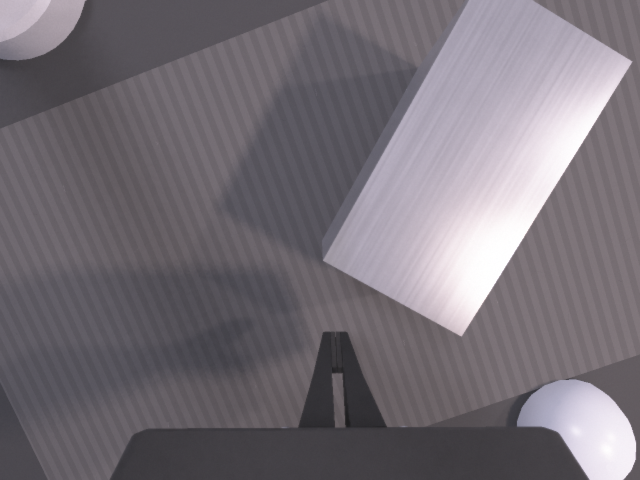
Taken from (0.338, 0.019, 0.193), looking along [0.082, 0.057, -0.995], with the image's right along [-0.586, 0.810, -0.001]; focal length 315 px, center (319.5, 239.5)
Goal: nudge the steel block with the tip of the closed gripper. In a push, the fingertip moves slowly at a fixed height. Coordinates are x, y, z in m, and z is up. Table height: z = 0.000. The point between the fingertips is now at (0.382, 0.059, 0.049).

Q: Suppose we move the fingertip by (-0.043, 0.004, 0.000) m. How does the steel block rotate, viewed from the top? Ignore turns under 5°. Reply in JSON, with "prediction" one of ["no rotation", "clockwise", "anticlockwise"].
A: {"prediction": "no rotation"}

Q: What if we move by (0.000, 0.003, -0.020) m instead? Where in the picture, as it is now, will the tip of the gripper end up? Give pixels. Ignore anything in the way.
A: (338, 322)

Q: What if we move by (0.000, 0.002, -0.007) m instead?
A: (337, 331)
